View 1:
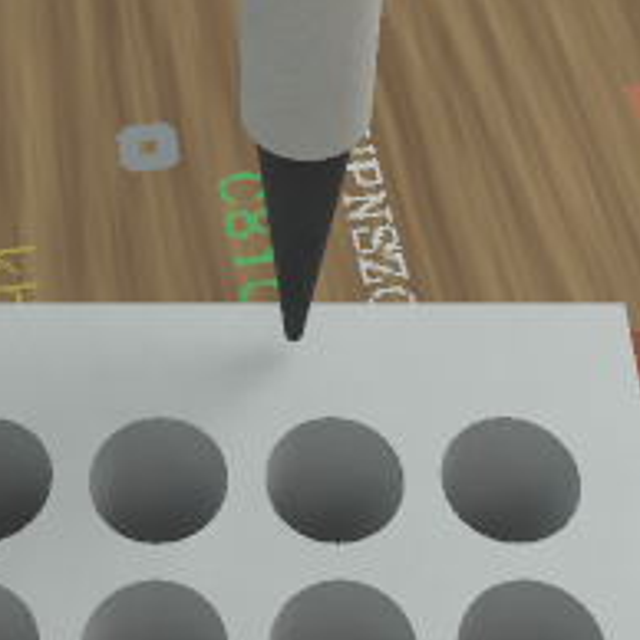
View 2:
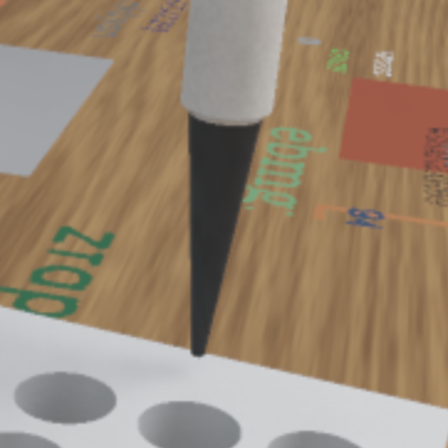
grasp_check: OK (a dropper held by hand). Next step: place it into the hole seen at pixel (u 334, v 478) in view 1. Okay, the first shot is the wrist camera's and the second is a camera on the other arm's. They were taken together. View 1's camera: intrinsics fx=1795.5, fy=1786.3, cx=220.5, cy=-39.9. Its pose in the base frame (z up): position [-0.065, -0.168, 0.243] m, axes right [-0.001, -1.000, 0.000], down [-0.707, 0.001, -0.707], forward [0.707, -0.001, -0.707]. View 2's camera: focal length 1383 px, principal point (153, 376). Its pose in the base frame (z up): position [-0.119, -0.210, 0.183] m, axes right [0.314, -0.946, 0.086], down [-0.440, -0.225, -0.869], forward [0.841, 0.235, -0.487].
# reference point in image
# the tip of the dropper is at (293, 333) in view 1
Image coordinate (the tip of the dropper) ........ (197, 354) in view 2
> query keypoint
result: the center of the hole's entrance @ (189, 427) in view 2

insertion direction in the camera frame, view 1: [0.00, 0.71, 0.71]
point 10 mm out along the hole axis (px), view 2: (198, 351)
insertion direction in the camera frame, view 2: [-0.09, 0.87, 0.49]
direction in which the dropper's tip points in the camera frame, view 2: [-0.08, 0.87, 0.49]
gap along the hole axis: 2 mm
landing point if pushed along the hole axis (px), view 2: (195, 371)
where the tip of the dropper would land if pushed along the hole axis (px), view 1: (293, 348)
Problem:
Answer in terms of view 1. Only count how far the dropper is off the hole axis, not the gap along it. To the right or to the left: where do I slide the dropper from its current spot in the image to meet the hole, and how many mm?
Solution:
To the right, 5 mm
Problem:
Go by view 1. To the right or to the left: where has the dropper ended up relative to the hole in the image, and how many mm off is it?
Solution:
To the left, 5 mm
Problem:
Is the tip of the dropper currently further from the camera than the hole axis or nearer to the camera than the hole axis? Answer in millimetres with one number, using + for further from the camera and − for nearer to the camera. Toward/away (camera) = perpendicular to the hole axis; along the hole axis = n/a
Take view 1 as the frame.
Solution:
13
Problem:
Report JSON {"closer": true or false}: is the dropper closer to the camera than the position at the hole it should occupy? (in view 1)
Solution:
{"closer": false}
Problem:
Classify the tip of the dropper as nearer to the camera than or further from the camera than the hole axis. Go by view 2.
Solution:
further
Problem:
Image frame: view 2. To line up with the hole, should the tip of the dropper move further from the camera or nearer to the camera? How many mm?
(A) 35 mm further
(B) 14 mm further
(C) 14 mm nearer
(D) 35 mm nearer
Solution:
C
